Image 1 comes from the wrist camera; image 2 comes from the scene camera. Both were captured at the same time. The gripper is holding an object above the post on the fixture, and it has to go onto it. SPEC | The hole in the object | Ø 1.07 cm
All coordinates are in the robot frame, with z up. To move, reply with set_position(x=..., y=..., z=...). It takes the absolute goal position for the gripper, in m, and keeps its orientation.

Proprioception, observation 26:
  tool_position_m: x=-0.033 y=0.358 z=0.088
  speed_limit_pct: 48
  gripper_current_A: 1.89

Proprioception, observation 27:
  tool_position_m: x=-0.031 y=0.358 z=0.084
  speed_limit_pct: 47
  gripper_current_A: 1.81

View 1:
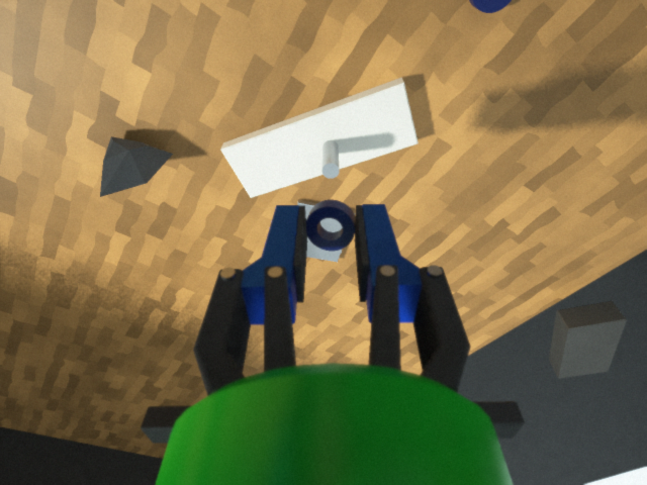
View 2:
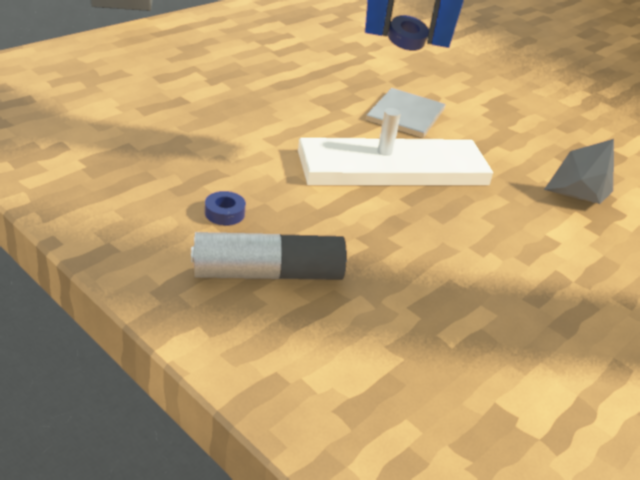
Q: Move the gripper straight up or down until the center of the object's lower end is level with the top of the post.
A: set_position(x=-0.031, y=0.358, z=0.040)
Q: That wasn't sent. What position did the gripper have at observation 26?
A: x=-0.033 y=0.358 z=0.088
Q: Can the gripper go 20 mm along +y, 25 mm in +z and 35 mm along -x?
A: set_position(x=-0.066, y=0.378, z=0.109)
